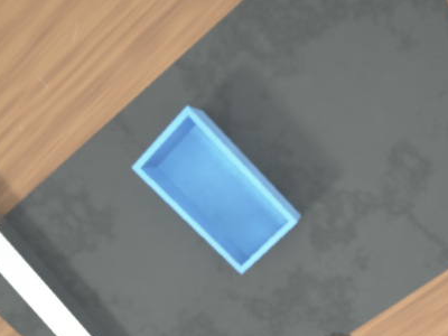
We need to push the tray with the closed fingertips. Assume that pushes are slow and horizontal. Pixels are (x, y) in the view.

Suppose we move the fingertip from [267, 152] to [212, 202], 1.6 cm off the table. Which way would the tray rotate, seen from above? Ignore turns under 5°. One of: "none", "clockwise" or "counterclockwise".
none
